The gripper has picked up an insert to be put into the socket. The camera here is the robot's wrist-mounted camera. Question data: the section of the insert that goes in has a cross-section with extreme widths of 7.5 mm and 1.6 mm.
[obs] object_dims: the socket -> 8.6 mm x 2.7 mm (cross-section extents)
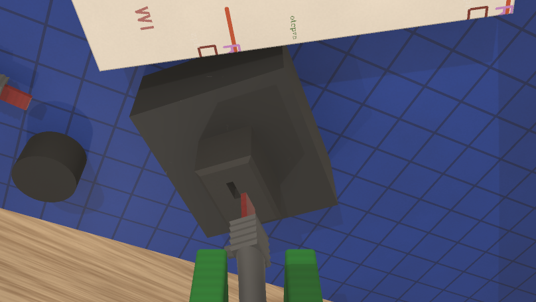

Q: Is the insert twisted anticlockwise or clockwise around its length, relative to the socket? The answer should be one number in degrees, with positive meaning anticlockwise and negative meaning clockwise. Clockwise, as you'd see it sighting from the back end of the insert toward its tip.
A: 0.1
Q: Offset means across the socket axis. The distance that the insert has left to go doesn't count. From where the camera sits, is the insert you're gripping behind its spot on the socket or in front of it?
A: In front
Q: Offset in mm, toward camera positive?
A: 23.1 mm
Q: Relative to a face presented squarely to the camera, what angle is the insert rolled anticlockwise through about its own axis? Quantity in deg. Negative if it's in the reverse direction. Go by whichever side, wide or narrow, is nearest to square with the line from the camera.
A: 19.0
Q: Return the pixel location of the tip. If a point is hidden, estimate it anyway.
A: (247, 201)
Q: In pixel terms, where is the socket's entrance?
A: (233, 190)
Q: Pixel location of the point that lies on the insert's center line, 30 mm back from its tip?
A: (252, 287)
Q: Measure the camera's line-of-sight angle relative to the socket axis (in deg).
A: 44.7°
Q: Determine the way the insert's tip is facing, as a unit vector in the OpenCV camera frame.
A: [-0.05, -0.58, 0.81]
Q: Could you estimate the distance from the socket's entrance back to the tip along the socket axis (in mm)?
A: 27.7 mm
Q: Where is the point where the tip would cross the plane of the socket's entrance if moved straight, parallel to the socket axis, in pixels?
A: (249, 142)
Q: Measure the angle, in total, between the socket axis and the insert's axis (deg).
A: 2.9°
